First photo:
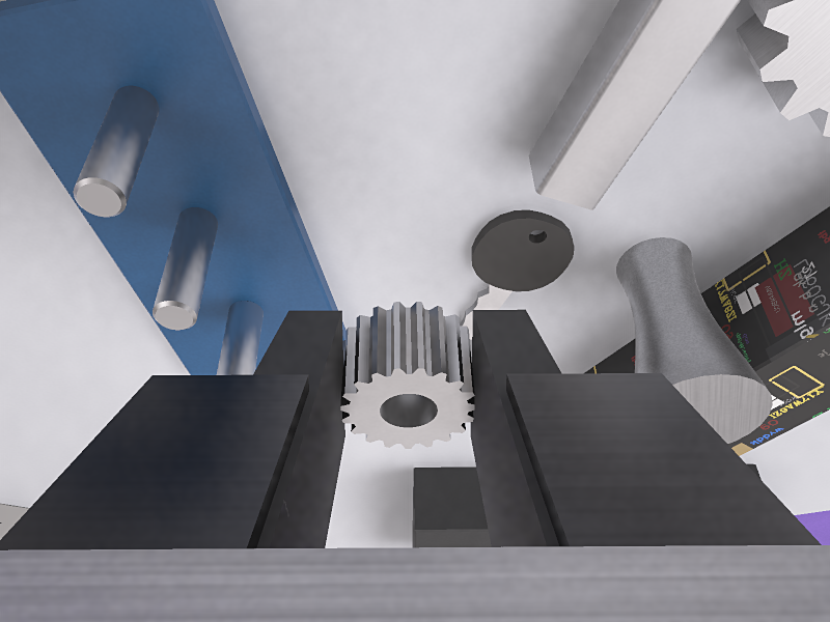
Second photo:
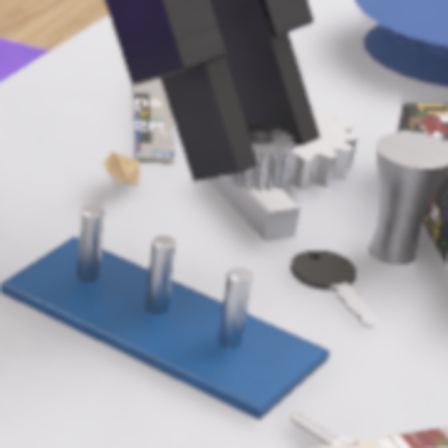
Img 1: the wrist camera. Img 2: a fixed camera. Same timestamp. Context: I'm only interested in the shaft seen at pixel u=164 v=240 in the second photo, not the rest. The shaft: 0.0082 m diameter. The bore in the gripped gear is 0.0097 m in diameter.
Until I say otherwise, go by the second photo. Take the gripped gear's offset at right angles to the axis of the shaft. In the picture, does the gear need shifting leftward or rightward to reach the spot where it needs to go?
It needs shifting leftward.
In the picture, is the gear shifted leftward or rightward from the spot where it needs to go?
It's shifted rightward.
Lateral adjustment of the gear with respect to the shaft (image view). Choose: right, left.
Left
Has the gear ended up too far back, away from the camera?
Yes
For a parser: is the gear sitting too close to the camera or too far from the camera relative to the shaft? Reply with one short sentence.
It is too far from the camera.
